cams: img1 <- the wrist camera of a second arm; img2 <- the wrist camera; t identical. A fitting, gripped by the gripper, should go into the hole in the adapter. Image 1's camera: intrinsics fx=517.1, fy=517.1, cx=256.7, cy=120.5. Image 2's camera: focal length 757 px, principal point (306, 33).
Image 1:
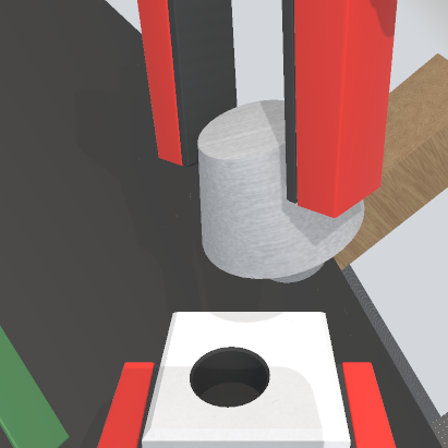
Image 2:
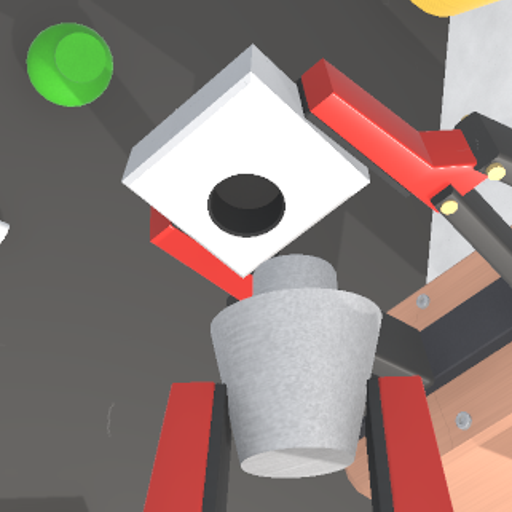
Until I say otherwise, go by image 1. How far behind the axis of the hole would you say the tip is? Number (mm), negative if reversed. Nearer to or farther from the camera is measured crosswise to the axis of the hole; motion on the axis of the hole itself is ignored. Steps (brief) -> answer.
Image 1: tip at (292, 252), hole at (229, 374)
Image 2: tip at (294, 273), hole at (246, 206)
Let g be the gap along the axis, d the offset away from image 1's camera, and s the offset to the right in image 1
s ≈ 13.9 mm
In image 1 it looks 22.8 mm out along the axis: 0.74 g + 0.67 d - 0.05 s = 22.8
In image 2 it looks 12.3 mm out along the axis: 0.6 g - 0.54 d - 0.58 s = 12.3
Solving: g = 32.8 mm, d = -1.2 mm
=> -1.2
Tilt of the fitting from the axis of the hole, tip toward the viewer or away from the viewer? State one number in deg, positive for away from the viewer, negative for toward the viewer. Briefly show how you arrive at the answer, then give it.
If it were straight, the fitting would be seen about 60° from end-on
It's seen about 43° from end-on
Its rear end leans 60 - 43 = 17° toward the viewer, so its tip points away from the viewer
=> 17
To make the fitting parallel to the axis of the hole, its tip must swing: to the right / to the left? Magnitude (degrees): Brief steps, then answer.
Tip at (292, 252)
30 mm back along its center line: (255, 142)
If it were straight, that would be at (295, 117)
The difference has a component of 41.3 px to the left
At about 5.26 px/mm, that's 41.3 / 5.26 = 7.9 mm
Its rear end leans asin(7.9 / 30) = 15° that way, so its tip points to the right
=> 15° left
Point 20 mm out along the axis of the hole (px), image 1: (228, 300)
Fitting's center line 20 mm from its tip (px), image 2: (296, 379)
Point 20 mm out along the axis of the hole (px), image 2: (242, 263)
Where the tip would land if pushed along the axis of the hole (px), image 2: (292, 175)
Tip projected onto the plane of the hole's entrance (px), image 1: (289, 378)
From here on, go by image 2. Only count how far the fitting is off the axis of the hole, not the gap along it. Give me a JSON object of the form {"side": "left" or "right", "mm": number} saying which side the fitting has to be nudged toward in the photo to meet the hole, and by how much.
{"side": "left", "mm": 10.7}
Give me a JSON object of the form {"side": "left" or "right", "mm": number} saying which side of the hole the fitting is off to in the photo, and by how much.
{"side": "right", "mm": 10.7}
